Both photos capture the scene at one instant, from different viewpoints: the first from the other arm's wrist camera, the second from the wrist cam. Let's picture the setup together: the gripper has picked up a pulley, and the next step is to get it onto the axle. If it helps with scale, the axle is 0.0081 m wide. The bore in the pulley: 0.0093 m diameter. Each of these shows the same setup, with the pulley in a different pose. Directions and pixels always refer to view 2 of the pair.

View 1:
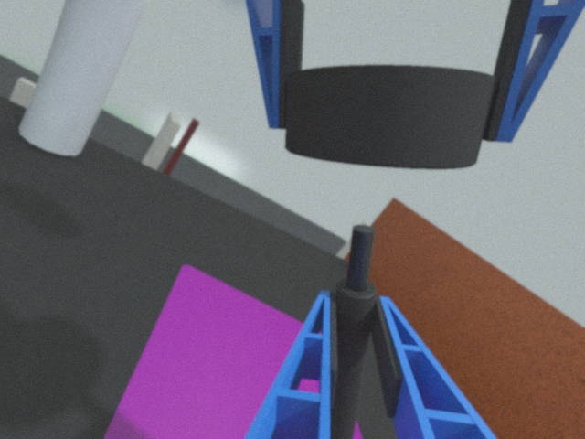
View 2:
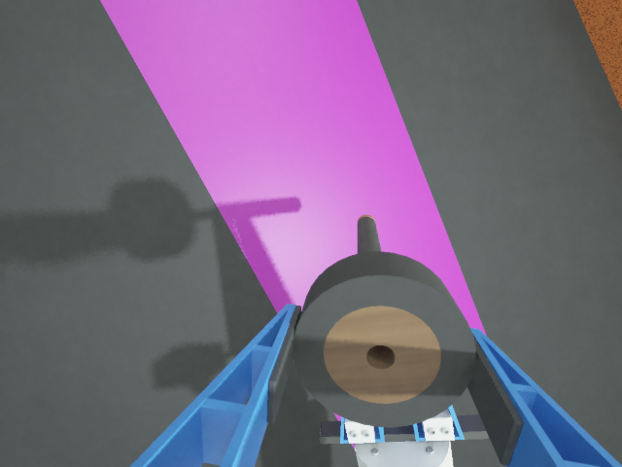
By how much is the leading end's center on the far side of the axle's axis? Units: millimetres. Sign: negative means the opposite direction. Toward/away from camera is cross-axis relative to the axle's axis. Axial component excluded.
0

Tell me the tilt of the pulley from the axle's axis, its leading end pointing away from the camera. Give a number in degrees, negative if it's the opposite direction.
0

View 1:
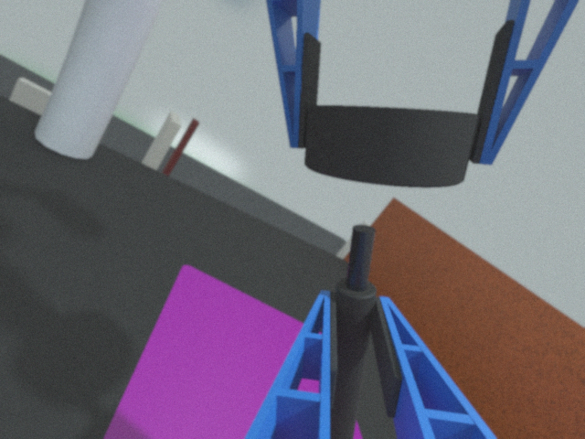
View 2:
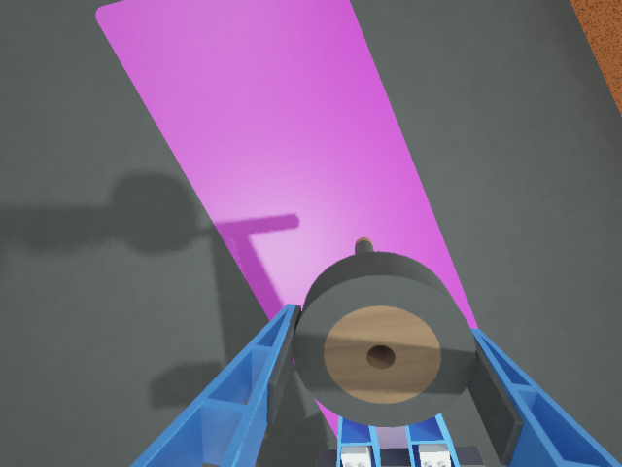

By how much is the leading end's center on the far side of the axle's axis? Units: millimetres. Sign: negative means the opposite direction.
-18

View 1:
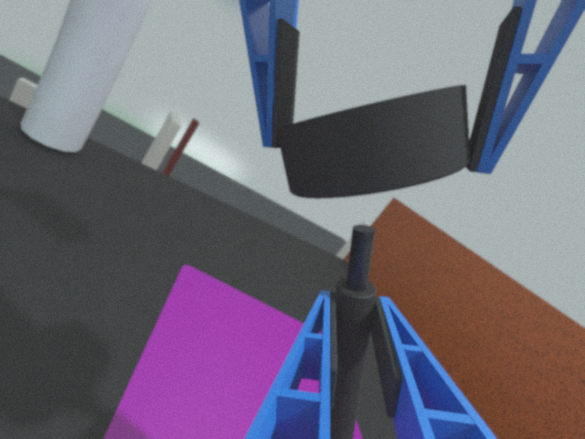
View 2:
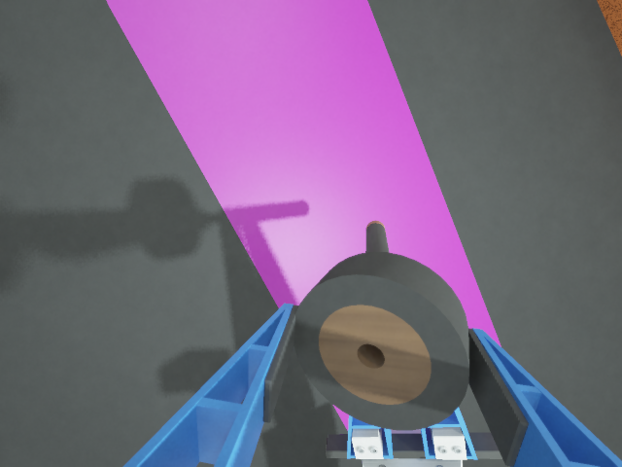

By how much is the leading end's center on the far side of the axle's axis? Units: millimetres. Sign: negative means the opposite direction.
-4

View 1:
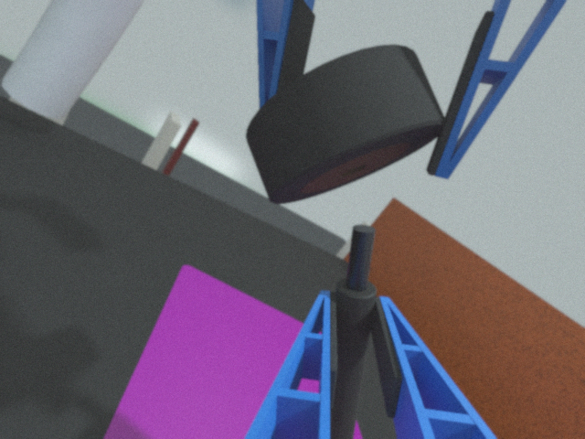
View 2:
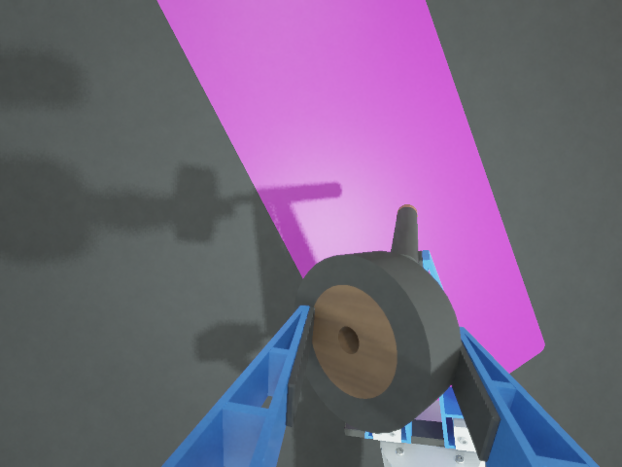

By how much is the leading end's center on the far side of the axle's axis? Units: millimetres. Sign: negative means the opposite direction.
4

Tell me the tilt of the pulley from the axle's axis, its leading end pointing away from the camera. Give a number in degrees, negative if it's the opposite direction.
15

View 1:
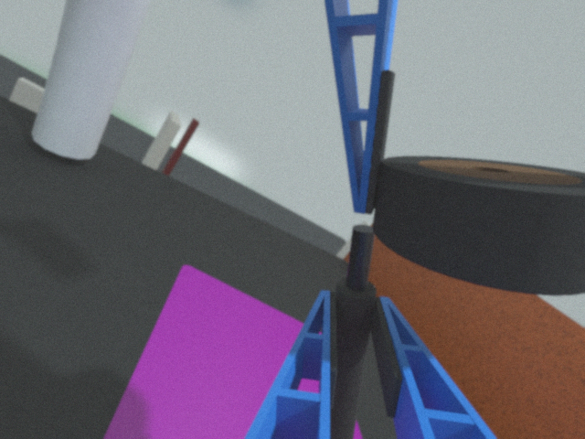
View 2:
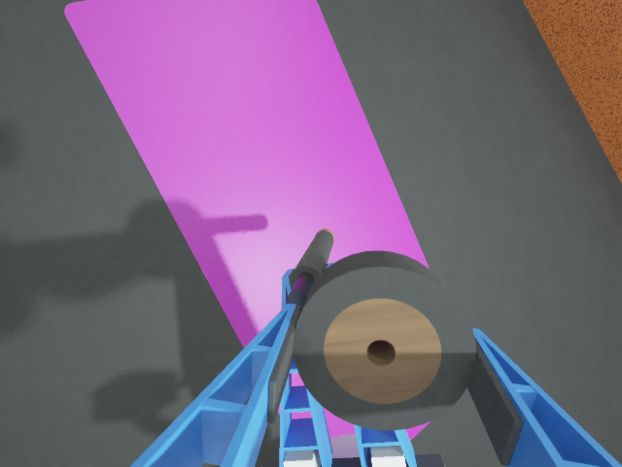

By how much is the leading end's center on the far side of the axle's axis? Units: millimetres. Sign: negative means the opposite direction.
3

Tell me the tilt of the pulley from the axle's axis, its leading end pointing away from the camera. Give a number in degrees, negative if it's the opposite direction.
0
